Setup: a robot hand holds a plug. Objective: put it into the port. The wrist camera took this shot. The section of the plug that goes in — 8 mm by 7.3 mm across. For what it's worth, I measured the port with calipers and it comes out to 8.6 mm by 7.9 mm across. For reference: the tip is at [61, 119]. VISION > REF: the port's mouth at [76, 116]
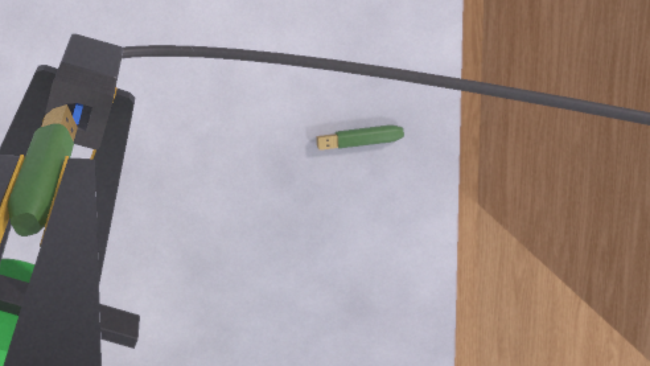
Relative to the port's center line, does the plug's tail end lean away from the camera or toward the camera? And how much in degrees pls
Away, 1.9°
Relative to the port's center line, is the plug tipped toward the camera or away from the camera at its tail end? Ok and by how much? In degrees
Away, 1.9°
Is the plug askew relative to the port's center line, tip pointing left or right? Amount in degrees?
Right, 0.2°
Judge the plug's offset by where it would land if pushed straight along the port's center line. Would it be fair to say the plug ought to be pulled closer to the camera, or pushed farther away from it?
pushed
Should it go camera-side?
No.
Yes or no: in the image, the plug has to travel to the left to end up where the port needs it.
No
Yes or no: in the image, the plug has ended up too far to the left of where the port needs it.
Yes
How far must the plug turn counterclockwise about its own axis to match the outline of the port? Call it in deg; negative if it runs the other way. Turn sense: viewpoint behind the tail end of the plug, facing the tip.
-35.7
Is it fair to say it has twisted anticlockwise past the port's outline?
Yes
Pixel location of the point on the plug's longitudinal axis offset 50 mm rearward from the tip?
[27, 218]
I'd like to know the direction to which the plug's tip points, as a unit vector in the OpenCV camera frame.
[0.06, -0.51, 0.86]
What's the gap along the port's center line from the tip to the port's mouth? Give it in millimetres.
7.6 mm
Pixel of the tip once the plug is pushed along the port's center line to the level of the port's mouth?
[64, 107]
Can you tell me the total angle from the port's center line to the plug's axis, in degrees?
1.9°
